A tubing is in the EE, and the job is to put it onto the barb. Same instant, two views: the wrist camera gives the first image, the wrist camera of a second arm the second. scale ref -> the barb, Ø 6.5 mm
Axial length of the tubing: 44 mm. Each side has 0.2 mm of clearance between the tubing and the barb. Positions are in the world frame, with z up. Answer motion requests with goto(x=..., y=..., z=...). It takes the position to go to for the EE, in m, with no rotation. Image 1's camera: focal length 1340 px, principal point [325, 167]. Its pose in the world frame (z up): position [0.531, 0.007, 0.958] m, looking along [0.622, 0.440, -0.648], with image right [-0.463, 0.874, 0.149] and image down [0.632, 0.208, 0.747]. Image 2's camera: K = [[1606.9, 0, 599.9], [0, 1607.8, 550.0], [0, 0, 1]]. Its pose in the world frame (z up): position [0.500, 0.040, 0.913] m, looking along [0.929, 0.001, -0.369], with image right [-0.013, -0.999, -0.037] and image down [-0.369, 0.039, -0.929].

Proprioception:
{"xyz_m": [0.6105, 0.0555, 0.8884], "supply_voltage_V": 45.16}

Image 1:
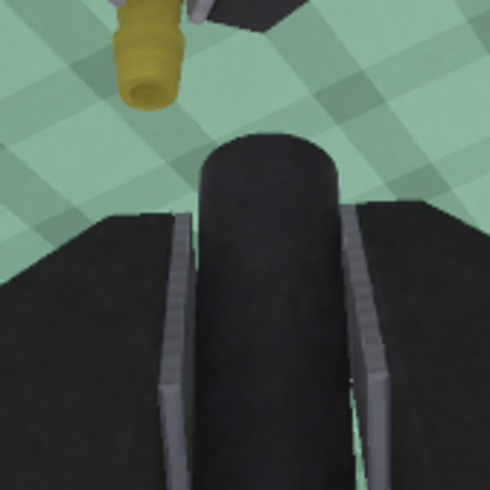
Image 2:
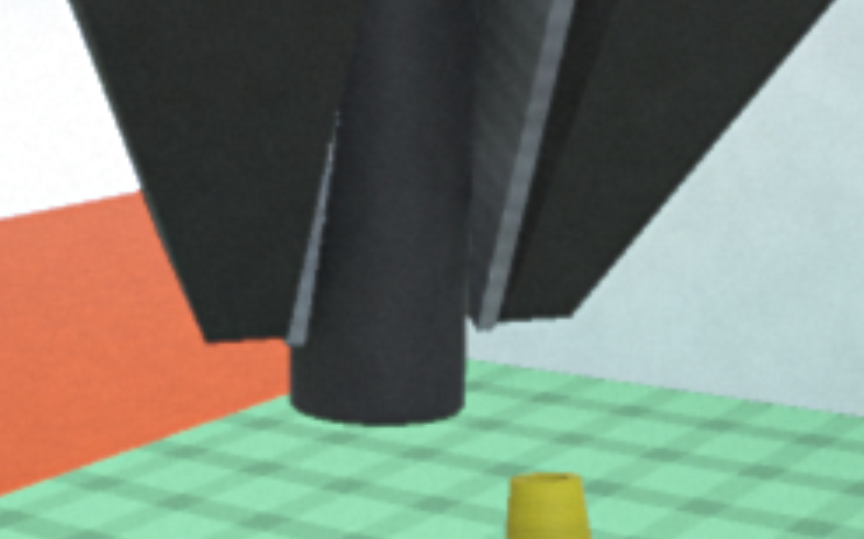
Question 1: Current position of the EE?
[0.6105, 0.0555, 0.8884]
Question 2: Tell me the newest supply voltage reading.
45.16 V
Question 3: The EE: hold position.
goto(x=0.6105, y=0.0555, z=0.8884)
